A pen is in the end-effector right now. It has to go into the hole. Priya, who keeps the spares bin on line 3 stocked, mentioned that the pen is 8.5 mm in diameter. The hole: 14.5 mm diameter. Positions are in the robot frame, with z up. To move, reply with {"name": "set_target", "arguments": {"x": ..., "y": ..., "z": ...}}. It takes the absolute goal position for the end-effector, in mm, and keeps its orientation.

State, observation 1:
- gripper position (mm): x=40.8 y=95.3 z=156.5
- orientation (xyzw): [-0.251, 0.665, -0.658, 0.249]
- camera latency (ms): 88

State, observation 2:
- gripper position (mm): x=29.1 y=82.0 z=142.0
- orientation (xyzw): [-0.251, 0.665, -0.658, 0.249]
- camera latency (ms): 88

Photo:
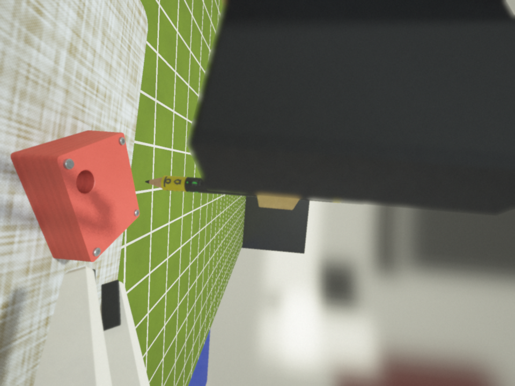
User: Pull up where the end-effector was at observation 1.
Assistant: x=40.8 y=95.3 z=156.5

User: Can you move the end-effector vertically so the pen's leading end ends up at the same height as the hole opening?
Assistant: {"name": "set_target", "arguments": {"x": 29.1, "y": 82.0, "z": 102.0}}
